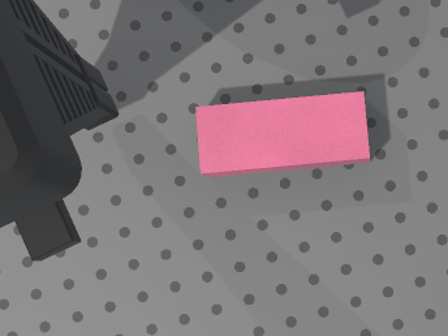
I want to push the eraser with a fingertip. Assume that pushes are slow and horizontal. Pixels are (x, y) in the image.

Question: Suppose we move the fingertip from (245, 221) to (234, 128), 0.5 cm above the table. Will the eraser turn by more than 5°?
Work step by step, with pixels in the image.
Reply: In the image, it goes mostly up.
The center of mass is at (284, 135).
The push's line passes left of the center of mass.
Pushing up, left of the center of mass, turns it clockwise.
Answer: Yes
